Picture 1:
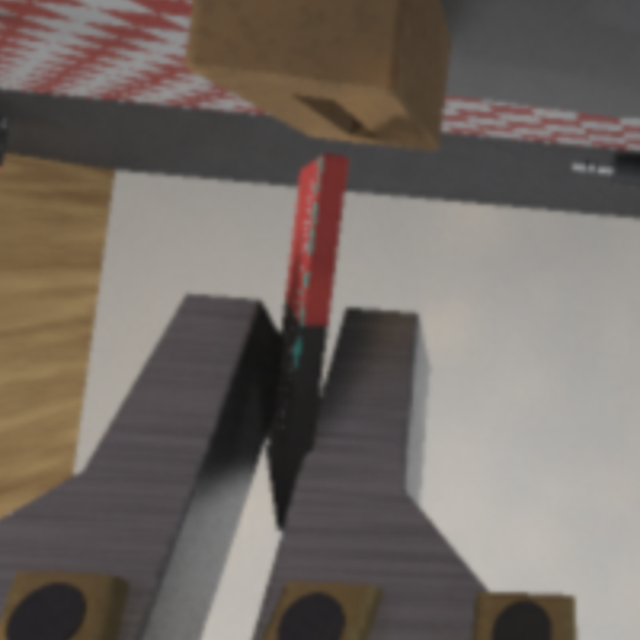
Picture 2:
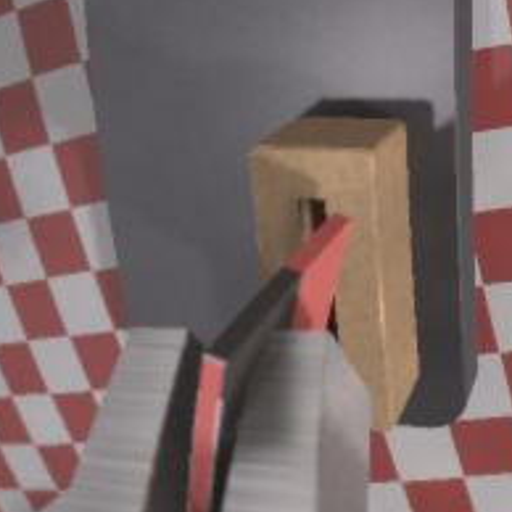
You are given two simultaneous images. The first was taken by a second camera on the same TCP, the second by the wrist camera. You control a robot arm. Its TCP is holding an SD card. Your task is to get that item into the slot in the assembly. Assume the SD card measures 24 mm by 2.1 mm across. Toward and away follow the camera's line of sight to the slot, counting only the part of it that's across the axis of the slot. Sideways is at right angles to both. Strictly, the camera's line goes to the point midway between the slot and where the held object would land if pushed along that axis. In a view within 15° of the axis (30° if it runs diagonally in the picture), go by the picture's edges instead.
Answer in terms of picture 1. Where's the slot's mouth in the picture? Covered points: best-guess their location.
(343, 120)
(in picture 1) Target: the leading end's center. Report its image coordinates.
(321, 163)
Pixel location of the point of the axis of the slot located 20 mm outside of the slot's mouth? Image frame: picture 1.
(318, 322)
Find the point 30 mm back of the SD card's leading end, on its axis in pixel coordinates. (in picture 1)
(284, 466)
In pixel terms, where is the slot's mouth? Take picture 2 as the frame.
(321, 298)
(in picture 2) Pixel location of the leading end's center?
(321, 307)
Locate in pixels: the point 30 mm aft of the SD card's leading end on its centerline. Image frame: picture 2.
(210, 459)
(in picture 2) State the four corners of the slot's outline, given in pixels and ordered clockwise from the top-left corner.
(297, 197), (325, 199), (345, 390), (319, 388)
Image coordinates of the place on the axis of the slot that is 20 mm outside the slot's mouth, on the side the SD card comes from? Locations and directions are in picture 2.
(256, 384)
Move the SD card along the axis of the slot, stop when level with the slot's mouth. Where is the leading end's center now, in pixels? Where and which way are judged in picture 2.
(333, 291)
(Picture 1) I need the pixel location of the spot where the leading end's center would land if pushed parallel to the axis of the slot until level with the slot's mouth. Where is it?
(327, 120)
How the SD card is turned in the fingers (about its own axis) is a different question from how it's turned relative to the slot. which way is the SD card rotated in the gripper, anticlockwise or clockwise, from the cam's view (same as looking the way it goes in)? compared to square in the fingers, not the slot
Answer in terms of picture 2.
clockwise
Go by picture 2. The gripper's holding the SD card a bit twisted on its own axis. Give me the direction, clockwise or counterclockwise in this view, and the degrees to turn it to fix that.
Counterclockwise, 22°
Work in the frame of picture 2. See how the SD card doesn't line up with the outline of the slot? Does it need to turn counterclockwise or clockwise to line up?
counterclockwise
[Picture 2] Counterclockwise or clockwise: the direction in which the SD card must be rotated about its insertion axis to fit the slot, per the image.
counterclockwise
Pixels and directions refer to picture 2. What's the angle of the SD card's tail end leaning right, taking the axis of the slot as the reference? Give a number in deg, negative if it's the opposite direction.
0
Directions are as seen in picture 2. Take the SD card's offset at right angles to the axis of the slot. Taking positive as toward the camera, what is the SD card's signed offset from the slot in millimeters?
+2.0 mm
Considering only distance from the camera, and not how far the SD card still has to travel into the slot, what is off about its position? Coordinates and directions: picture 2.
It is too close to the camera
